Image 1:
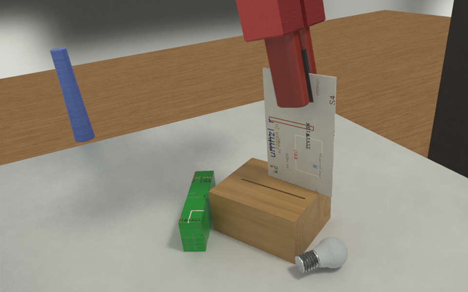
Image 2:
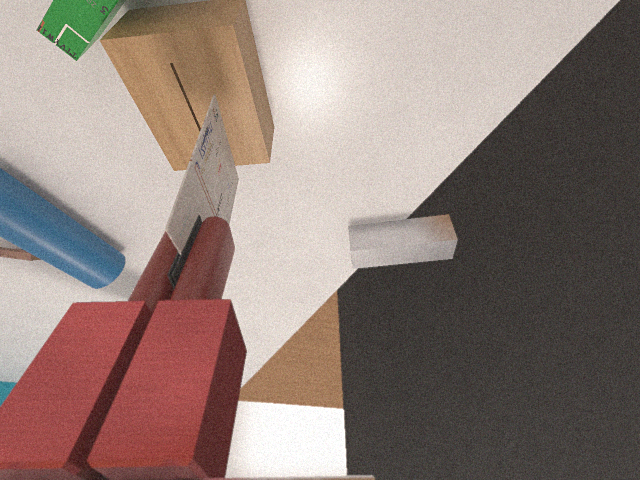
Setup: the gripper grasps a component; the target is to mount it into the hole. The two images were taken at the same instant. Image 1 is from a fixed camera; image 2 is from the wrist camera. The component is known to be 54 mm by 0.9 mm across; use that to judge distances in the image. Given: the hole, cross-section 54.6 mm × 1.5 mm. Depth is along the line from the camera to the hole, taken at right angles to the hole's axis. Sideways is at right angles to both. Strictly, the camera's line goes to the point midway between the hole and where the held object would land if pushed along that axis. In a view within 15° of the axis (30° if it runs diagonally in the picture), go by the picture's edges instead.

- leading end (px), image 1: [298, 185]
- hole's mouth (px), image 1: [271, 188]
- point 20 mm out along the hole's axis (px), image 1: [270, 165]
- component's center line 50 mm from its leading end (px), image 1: [297, 123]
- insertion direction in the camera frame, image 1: [0.09, 0.88, 0.46]
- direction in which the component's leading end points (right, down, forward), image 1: [0.09, 0.88, 0.46]
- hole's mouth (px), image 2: [194, 117]
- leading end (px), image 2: [227, 141]
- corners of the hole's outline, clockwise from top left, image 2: [170, 65], [173, 65], [213, 158], [211, 158]
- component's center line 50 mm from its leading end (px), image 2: [210, 207]
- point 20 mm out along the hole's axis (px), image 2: [185, 141]
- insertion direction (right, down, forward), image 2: [-0.01, -0.79, 0.61]
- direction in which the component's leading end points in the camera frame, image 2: [-0.01, -0.79, 0.61]
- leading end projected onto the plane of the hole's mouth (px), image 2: [227, 141]
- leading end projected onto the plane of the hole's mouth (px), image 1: [298, 185]

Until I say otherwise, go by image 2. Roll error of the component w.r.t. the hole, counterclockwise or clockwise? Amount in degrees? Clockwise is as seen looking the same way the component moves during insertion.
clockwise, 4°

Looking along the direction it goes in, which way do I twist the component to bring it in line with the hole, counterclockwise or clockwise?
Twist it 4° counterclockwise.

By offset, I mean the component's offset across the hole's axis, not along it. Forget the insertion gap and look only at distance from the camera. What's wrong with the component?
Too far from the camera.

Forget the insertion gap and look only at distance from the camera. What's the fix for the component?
Move it toward the camera.

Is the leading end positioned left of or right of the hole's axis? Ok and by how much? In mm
right, 19.0 mm

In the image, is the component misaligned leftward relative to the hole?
No

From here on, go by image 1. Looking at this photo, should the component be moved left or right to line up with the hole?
It should be moved left.

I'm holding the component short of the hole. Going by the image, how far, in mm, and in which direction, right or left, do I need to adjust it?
19.7 mm, left
